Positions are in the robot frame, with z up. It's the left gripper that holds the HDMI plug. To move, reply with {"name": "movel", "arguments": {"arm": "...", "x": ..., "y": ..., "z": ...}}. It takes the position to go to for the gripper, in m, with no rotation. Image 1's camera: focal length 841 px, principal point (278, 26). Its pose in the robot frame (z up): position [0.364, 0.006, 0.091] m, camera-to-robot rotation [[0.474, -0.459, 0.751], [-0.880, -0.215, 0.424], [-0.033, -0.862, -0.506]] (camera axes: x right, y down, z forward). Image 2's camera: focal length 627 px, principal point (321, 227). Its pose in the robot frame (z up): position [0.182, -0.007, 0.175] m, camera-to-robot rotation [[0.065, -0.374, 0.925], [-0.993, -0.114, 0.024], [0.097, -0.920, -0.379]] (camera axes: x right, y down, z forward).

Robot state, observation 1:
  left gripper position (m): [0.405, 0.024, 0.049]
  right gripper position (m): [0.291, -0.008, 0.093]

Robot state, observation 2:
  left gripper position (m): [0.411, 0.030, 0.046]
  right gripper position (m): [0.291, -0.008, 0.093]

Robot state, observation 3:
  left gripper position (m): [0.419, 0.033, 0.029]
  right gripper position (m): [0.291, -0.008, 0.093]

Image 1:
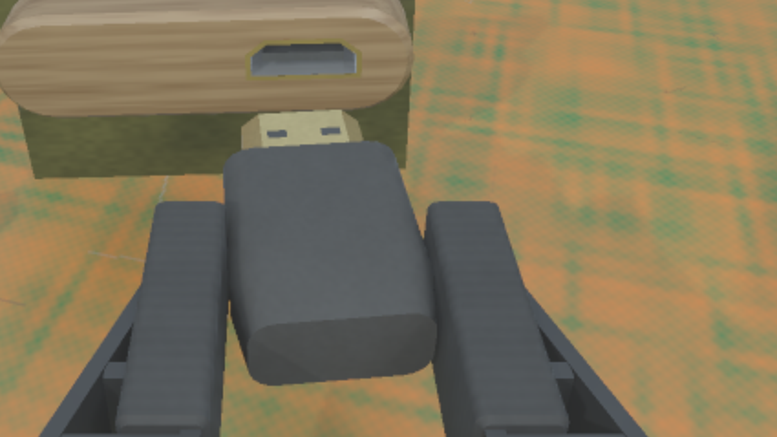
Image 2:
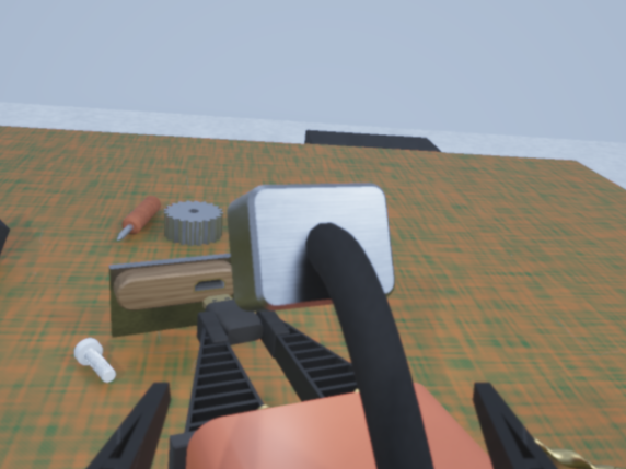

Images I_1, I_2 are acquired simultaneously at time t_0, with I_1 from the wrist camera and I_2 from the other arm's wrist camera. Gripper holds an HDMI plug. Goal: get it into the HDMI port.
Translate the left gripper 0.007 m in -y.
{"name": "movel", "arguments": {"arm": "left", "x": 0.419, "y": 0.026, "z": 0.029}}
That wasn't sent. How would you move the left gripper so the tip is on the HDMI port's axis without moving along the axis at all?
{"name": "movel", "arguments": {"arm": "left", "x": 0.419, "y": 0.032, "z": 0.028}}
